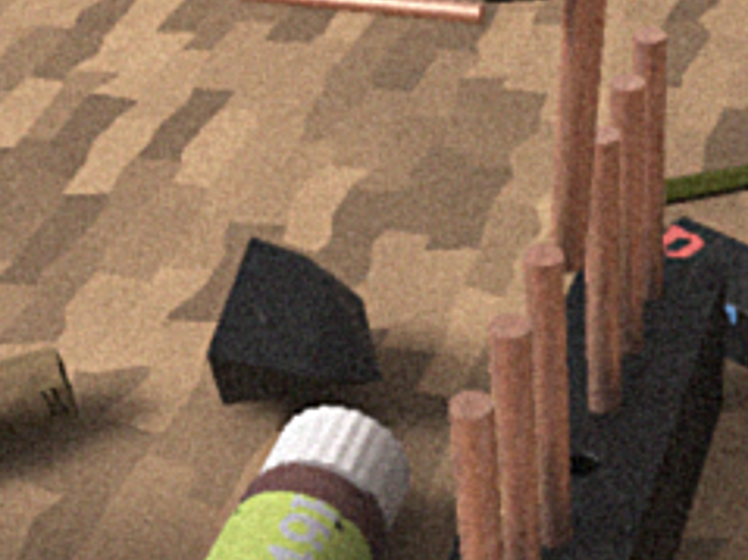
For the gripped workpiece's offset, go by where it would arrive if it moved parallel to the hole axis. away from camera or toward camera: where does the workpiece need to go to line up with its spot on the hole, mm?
toward camera, 3 mm
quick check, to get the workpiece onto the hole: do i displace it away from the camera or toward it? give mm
toward the camera, 3 mm
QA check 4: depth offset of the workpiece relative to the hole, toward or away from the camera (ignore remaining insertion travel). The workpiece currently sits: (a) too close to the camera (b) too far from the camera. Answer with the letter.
b
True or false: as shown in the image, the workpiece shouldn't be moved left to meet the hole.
True
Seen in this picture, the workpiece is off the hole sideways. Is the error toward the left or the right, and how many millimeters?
Toward the left, 1 mm
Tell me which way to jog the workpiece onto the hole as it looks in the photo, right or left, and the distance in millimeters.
Right, 1 millimeter
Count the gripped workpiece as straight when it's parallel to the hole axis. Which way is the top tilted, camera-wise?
Toward the camera.
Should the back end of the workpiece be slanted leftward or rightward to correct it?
It should be slanted leftward.
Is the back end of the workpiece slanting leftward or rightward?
It slants rightward.
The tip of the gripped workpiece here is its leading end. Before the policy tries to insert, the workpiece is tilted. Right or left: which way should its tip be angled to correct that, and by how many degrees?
Right, 4 degrees
